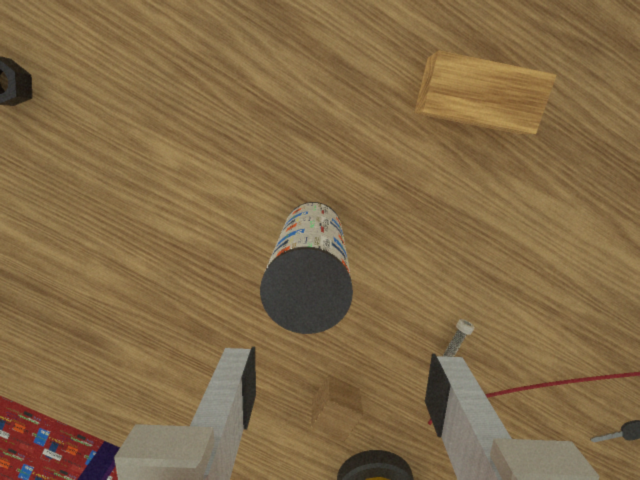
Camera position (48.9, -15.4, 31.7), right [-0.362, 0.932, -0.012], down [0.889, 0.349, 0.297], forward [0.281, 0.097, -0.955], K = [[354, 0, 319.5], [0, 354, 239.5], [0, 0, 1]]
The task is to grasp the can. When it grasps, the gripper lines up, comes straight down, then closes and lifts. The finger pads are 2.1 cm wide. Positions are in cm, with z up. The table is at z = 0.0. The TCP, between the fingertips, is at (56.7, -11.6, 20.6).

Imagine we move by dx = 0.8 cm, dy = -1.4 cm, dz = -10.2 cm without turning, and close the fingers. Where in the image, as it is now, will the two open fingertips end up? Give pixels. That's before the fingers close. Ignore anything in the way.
(261, 270) and (359, 274)

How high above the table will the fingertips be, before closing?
10.4 cm

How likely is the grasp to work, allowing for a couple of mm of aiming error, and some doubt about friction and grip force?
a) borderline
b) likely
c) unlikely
b

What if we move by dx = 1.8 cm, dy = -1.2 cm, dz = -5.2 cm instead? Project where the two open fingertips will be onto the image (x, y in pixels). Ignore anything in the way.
(241, 326) and (364, 331)

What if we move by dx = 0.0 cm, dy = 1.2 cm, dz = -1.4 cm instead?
(290, 358) and (445, 364)

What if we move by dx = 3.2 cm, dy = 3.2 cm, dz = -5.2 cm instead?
(311, 372) and (428, 377)

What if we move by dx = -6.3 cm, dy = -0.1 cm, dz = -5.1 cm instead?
(318, 190) and (456, 196)

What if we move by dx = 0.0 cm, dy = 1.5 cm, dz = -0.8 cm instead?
(296, 370) and (457, 376)

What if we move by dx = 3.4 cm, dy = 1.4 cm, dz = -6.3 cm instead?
(281, 353) and (393, 357)

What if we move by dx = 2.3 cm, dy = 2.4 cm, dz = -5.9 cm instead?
(303, 347) and (418, 352)

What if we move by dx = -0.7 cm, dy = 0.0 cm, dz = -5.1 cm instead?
(279, 293) and (405, 298)
